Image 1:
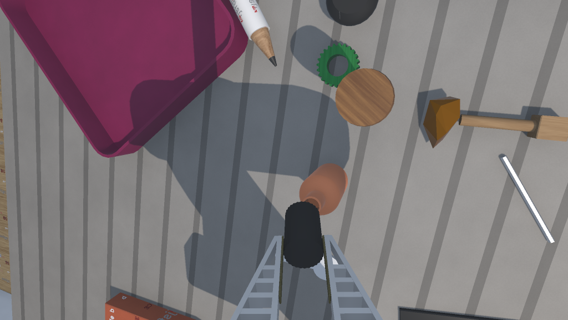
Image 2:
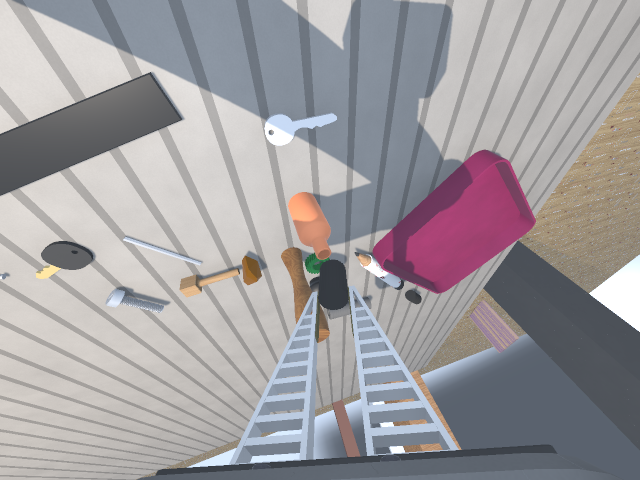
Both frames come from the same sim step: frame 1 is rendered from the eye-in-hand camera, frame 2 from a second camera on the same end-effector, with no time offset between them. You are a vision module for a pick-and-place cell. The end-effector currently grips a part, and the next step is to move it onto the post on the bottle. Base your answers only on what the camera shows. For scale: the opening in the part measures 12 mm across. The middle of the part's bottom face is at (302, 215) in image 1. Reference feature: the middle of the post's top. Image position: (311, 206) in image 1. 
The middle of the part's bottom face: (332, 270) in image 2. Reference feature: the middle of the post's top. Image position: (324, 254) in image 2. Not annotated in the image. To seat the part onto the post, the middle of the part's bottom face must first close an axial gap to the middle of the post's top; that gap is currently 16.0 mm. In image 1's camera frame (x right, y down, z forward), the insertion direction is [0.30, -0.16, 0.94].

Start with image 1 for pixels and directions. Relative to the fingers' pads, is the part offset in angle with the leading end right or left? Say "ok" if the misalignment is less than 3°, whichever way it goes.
ok
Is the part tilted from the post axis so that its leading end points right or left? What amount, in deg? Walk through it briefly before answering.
Leading end at (302, 215)
20 mm back along its center line: (303, 241)
If it were straight, that would be at (291, 229)
The difference has a component of 10.7 px right
At about 2.08 px/mm, that's 10.7 / 2.08 = 5.1 mm
Its tail end leans asin(5.1 / 20) = 15° that way, so its leading end points left
So: Left, 15°
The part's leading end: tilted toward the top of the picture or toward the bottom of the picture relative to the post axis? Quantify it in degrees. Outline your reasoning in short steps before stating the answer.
Leading end at (302, 215)
20 mm back along its center line: (303, 241)
If it were straight, that would be at (291, 229)
The difference has a component of 12.4 px toward the bottom of the picture
At about 2.02 px/mm, that's 12.4 / 2.02 = 6.1 mm
Its tail end leans asin(6.1 / 20) = 18° that way, so its leading end points toward the top of the picture
So: Up, 18°
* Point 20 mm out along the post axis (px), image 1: (302, 218)
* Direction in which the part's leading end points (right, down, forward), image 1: [0.03, -0.47, 0.88]
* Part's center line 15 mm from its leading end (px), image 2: (333, 284)
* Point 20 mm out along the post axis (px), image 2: (333, 275)
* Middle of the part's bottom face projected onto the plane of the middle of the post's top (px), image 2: (325, 253)
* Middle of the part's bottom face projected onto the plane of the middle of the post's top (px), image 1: (309, 206)
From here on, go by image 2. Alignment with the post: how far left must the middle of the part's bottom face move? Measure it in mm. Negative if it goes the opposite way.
1.1
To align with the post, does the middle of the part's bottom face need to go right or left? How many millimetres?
Left, 1.1 mm
